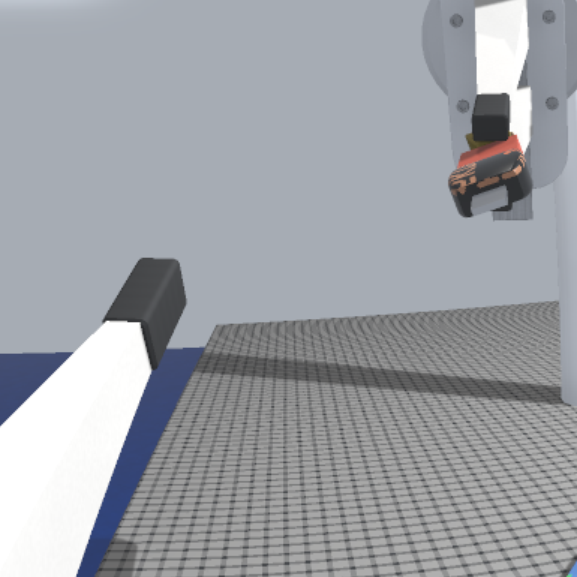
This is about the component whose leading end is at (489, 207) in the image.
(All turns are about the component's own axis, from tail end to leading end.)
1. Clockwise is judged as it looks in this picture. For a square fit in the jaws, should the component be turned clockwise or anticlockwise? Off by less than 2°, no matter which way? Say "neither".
clockwise

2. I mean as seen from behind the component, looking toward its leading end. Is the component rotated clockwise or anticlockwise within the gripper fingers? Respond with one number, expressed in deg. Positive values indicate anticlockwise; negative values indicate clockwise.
-16.7
